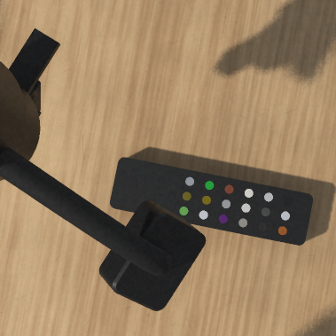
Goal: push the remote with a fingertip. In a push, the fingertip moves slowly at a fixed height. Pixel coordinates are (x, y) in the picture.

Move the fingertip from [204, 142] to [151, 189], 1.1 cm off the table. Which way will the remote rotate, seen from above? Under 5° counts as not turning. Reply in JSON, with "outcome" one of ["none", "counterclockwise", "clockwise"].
{"outcome": "counterclockwise"}
